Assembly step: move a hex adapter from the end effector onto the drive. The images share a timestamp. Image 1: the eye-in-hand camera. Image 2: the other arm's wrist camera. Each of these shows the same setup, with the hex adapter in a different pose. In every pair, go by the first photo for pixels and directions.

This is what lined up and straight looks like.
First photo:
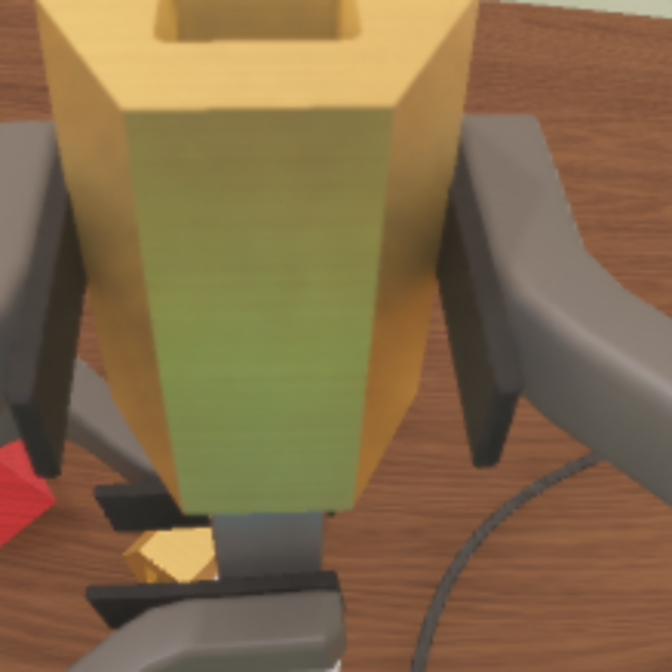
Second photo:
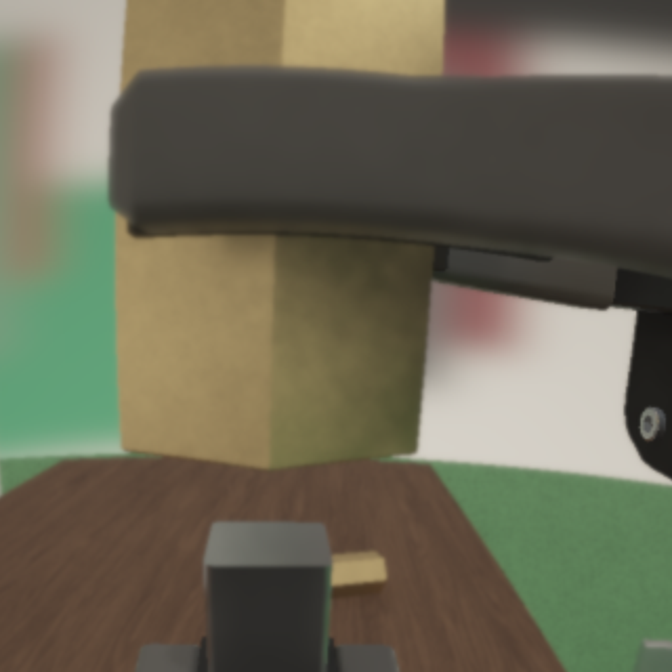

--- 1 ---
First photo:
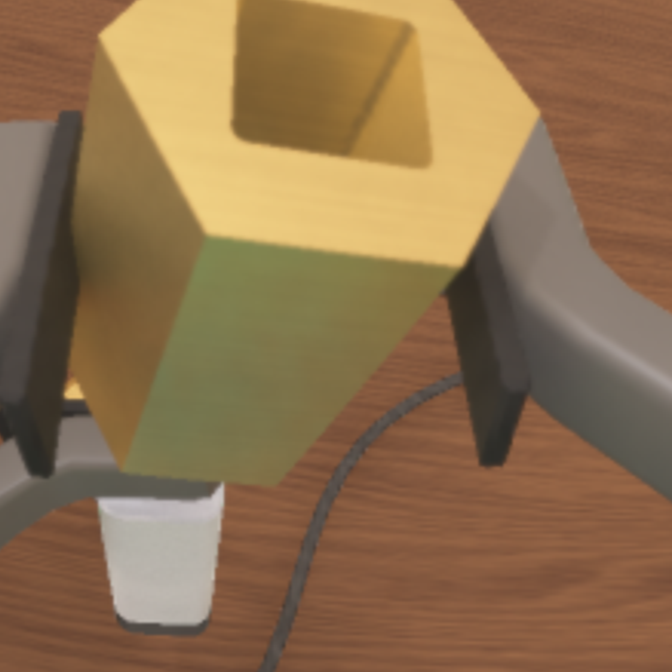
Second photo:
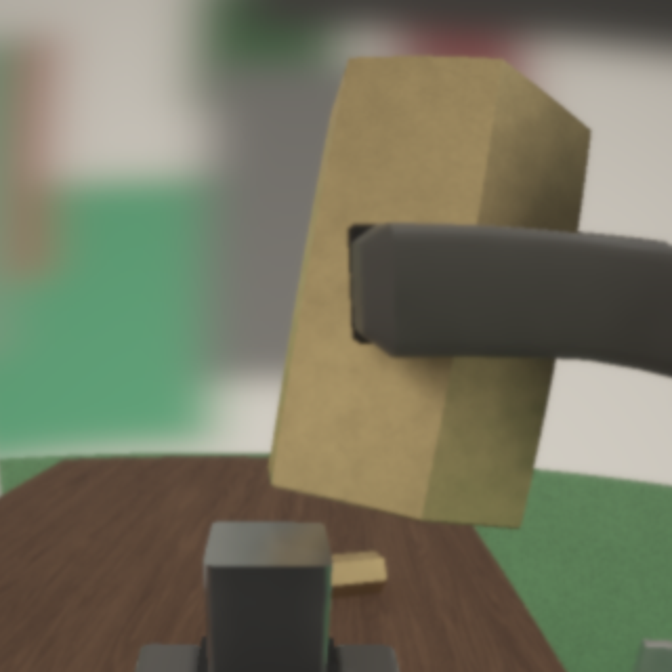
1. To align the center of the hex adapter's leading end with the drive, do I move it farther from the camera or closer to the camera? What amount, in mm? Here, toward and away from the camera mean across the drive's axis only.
farther, 13 mm
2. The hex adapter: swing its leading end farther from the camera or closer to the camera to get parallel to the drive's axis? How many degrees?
closer, 8 deg
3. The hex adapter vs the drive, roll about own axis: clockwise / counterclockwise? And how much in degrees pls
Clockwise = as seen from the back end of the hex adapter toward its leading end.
counterclockwise, 1 deg
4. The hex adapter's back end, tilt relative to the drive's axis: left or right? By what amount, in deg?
right, 8 deg
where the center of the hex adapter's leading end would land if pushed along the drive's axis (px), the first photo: [201, 379]

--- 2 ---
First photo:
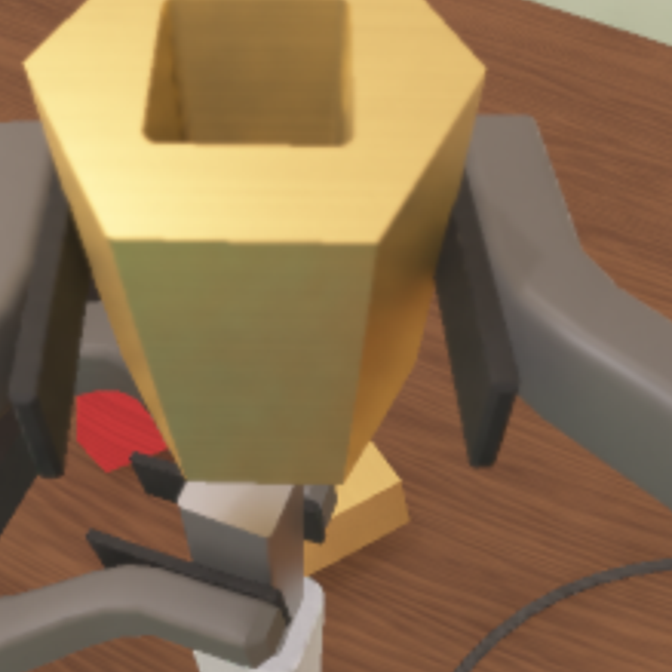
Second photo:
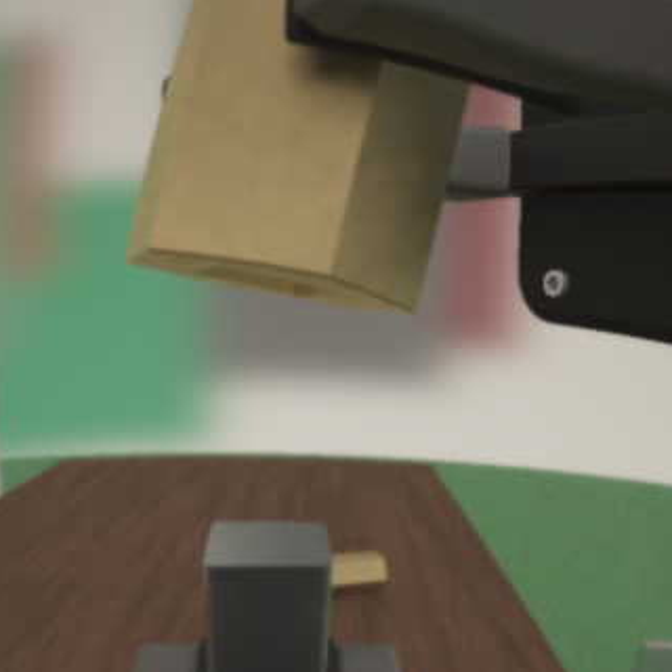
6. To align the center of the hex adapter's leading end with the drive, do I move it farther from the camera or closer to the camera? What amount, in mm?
farther, 1 mm
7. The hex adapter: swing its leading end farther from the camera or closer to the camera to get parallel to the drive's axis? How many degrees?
closer, 11 deg
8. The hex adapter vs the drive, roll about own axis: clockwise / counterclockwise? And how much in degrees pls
counterclockwise, 20 deg
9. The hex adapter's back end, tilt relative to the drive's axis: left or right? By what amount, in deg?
left, 1 deg
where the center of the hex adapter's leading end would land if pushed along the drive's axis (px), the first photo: [274, 485]
